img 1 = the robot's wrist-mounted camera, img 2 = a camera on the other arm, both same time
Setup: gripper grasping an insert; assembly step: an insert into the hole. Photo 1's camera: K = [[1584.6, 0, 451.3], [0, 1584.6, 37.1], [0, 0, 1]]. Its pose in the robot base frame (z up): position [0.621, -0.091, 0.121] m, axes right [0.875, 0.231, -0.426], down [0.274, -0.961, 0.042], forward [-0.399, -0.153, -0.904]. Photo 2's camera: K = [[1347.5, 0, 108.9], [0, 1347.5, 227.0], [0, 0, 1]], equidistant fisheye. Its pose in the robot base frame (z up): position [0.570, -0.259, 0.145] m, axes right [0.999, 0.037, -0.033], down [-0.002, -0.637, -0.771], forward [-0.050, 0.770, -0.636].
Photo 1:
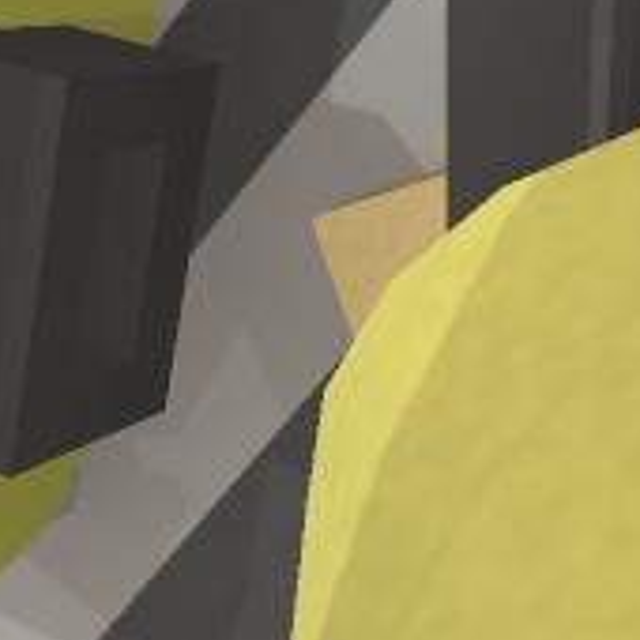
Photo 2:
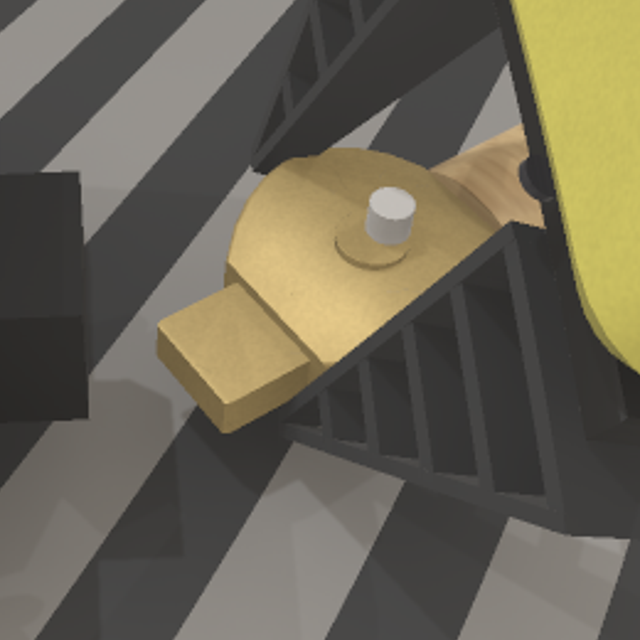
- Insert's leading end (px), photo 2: (189, 378)
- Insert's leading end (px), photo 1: (368, 309)
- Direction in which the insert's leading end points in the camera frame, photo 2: [-0.85, 0.38, -0.37]
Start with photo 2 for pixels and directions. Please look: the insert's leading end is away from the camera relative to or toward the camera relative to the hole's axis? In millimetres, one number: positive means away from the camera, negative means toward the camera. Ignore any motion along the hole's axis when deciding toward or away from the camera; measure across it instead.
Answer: +8
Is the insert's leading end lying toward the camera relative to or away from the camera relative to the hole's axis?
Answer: Away
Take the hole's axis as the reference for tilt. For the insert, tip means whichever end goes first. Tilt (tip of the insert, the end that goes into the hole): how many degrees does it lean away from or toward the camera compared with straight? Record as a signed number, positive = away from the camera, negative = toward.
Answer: -21.3°
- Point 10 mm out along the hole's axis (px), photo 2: (161, 288)
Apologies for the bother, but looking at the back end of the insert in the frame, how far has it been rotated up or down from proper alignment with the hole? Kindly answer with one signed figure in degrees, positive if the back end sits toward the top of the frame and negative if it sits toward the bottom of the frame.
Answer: +22.1°
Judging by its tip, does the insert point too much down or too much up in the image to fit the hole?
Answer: down
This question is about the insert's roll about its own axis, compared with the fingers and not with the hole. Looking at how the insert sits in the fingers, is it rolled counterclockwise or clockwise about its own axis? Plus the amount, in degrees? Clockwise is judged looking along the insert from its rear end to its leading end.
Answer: Clockwise, 18.6 degrees
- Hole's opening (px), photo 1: (120, 259)
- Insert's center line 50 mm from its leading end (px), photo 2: (459, 236)
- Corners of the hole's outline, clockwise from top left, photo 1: (107, 151), (167, 141), (133, 360), (72, 383)
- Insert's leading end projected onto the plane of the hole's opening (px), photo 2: (89, 383)
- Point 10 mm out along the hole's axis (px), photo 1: (234, 297)
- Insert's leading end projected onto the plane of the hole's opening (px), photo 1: (223, 262)
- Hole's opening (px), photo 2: (84, 292)
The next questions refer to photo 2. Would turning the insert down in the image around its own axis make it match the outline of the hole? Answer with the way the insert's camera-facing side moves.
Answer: No
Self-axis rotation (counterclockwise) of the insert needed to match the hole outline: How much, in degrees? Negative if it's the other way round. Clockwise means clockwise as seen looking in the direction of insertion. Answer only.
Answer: -6.1
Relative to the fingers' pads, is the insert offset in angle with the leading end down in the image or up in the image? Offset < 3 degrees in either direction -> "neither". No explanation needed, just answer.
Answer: Down
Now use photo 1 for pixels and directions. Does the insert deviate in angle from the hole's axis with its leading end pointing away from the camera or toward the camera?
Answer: Away
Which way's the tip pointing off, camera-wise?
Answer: Away from the camera.
